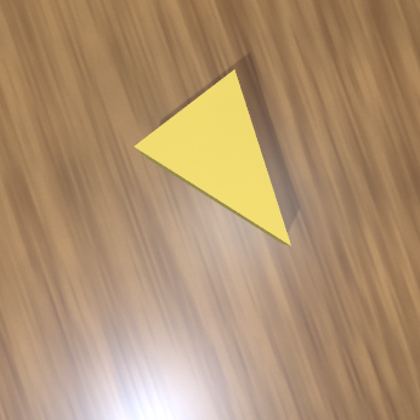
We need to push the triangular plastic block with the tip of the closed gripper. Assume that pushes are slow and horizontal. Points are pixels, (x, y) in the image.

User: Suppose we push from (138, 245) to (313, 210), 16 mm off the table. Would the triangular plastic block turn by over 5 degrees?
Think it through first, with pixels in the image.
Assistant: In the image, it goes mostly right.
The center of mass is at (220, 160).
The push's line passes below the center of mass.
Pushing right, below the center of mass, turns it counterclockwise.
Answer: Yes
